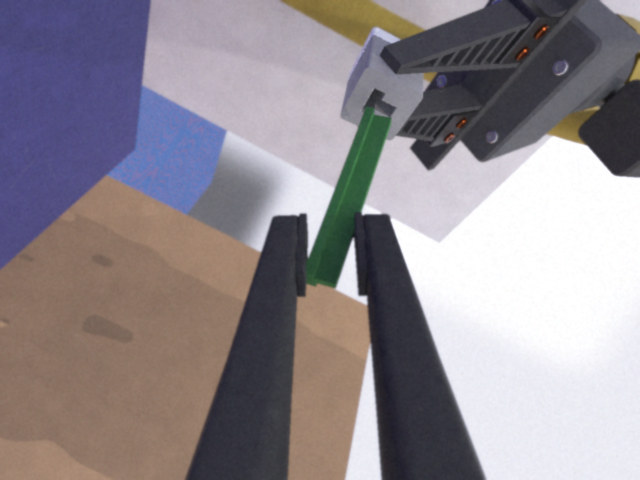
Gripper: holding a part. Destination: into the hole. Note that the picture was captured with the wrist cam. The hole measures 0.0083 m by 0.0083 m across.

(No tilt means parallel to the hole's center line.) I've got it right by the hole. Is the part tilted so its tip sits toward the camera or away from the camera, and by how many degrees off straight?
Tip toward the camera, 10.3°
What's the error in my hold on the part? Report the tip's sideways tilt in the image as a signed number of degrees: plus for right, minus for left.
9.5°
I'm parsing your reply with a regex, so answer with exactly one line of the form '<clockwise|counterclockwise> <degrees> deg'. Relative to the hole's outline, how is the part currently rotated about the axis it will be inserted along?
counterclockwise 25.0 deg
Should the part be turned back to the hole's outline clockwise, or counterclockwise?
clockwise
